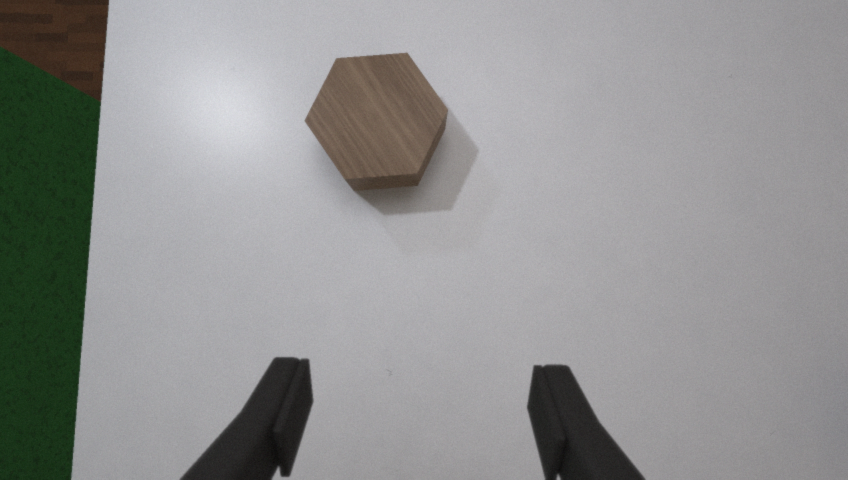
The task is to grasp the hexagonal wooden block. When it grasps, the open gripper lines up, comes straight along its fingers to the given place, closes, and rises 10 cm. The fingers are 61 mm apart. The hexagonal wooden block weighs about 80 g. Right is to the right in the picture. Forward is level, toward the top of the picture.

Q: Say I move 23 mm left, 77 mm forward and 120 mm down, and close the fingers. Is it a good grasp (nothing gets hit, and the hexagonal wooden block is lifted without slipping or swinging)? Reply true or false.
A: false

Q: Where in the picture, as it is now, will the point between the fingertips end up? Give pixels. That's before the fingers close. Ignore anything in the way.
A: (381, 193)

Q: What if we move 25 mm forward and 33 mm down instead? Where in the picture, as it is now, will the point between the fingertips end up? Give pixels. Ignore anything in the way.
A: (421, 289)
